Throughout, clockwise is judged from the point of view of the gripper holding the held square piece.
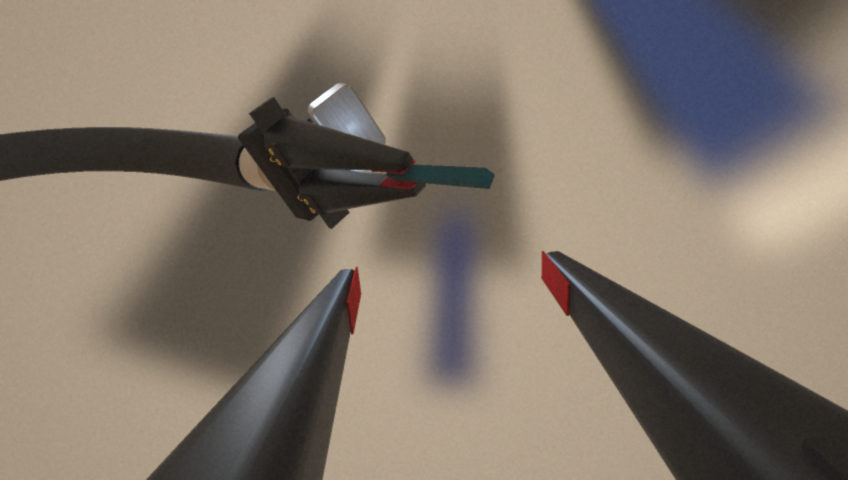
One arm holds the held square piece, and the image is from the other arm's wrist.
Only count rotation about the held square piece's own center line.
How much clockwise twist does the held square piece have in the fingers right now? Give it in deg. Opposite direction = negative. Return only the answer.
29
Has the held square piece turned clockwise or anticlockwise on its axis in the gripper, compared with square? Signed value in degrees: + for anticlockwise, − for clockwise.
-29
